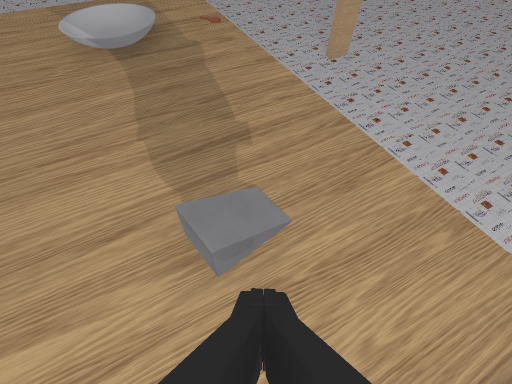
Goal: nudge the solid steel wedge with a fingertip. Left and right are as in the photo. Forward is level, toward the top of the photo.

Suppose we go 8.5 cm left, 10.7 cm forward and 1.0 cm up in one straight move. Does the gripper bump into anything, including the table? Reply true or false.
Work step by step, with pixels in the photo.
Path of the gripper's tip: (262, 316) to (132, 139)
Height above the table: 5.2 cm to 6.2 cm
Nothing is in the way.
Answer: false
